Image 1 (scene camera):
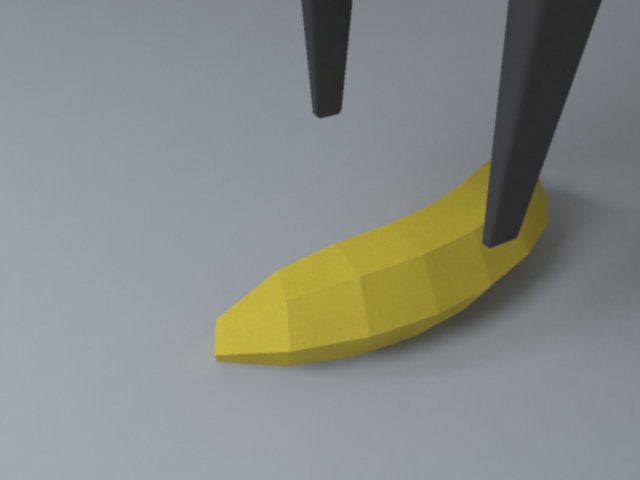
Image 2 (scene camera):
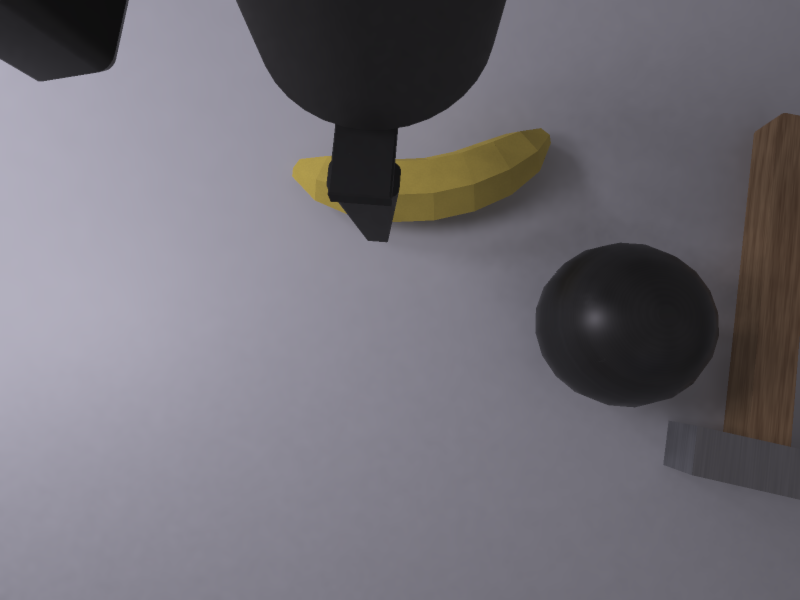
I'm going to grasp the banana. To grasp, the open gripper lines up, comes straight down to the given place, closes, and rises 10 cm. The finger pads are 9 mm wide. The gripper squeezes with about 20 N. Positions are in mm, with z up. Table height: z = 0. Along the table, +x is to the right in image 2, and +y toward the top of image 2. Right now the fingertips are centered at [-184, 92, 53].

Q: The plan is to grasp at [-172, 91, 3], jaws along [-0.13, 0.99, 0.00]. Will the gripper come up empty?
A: No.

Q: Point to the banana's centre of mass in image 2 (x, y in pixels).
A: [427, 179]
